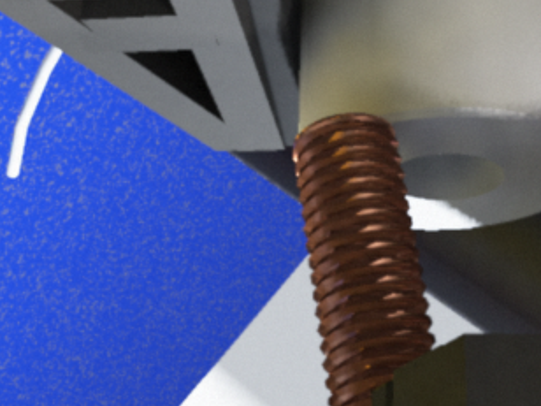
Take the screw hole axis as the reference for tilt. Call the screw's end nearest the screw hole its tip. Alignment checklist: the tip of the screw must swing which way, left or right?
right
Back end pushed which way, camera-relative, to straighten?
Away from the camera.
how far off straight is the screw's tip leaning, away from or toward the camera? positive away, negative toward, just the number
+4.5°
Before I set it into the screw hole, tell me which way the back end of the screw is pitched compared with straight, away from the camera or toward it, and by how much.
Toward the camera by 4.5°
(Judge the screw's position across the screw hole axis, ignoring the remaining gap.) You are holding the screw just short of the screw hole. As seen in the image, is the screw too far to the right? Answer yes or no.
No
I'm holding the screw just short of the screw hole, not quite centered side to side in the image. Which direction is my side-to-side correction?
Rightward.
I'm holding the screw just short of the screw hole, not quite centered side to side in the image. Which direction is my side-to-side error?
Leftward.
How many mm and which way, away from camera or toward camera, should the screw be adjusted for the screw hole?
8 mm away from the camera.
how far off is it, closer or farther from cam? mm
closer, 8 mm
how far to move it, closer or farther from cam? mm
farther, 8 mm
